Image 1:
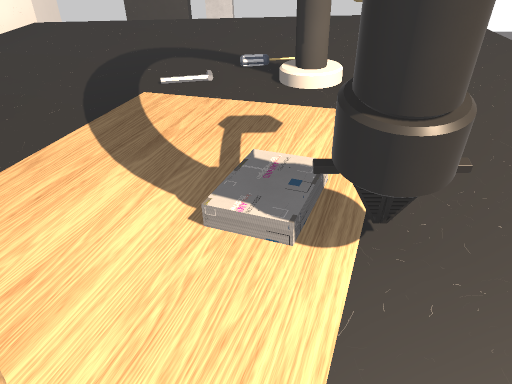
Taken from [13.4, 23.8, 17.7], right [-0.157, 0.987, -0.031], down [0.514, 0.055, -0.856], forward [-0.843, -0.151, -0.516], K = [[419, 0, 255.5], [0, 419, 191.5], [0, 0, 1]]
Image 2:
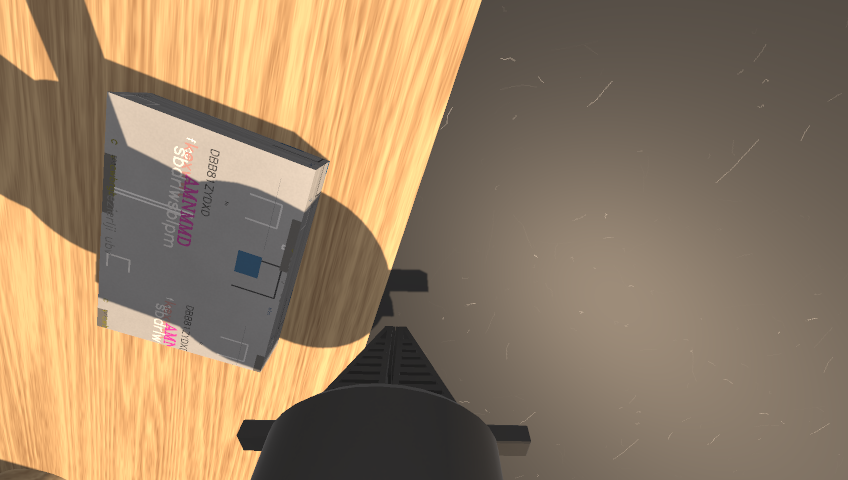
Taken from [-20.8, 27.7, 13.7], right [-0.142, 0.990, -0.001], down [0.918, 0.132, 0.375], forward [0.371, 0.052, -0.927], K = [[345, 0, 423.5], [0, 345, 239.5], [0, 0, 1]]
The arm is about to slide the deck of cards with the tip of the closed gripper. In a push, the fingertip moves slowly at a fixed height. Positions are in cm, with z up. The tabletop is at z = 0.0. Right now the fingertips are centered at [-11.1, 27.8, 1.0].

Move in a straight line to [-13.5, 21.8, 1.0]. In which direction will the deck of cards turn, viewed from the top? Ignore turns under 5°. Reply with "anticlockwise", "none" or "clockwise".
none

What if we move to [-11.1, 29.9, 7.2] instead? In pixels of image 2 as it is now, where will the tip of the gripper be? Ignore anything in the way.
[453, 477]

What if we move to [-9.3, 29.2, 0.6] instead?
[421, 360]
